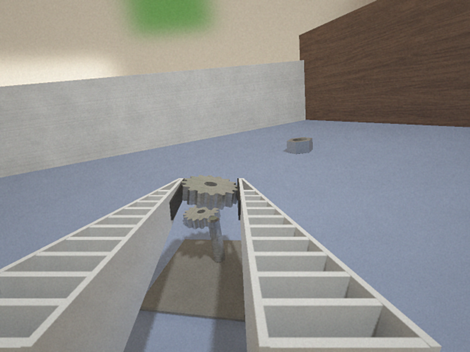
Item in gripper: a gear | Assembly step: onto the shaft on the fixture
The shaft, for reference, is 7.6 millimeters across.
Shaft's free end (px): (213, 218)
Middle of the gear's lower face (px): (209, 197)
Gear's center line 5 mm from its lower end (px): (210, 189)
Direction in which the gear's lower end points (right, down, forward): [-0.12, 0.95, 0.30]
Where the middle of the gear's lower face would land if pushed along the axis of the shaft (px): (213, 219)
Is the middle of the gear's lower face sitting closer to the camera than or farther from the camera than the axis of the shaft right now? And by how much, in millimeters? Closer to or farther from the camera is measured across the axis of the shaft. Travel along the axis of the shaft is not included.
2 mm closer
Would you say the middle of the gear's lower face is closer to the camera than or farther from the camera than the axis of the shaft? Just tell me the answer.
Closer
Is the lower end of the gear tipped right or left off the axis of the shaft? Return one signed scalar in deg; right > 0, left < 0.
-14.2
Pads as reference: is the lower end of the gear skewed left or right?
Left
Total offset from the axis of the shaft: 2 mm
